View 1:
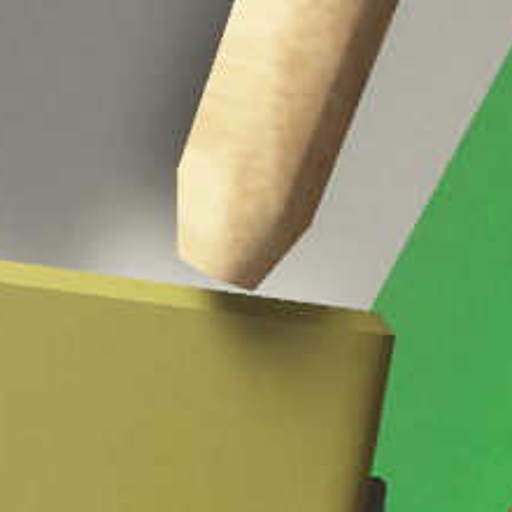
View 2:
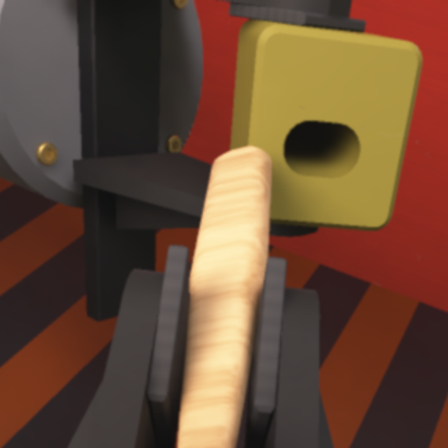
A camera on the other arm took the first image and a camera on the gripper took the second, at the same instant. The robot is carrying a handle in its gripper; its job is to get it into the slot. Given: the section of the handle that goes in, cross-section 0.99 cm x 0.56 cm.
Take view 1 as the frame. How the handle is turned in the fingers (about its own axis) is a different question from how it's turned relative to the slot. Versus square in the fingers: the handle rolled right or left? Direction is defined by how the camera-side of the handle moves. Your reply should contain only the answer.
Right

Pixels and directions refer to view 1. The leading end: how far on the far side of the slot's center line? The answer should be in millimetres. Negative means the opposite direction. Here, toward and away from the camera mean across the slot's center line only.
-13.0

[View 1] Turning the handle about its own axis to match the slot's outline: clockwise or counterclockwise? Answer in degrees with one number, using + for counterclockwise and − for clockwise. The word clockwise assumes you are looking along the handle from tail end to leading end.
-21

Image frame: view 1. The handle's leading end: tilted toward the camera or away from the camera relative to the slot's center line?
Away

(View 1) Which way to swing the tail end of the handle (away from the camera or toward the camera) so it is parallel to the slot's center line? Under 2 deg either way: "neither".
Away
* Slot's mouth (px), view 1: (167, 283)
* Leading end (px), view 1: (215, 272)
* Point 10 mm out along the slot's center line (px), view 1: (186, 112)
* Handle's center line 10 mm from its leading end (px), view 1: (288, 72)
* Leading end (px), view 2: (243, 158)
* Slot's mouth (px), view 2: (322, 149)
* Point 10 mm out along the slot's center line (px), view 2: (333, 162)
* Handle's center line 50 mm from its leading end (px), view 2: (219, 350)
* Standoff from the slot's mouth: 0.8 mm
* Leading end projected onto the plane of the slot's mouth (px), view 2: (242, 157)
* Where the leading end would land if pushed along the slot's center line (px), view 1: (213, 289)
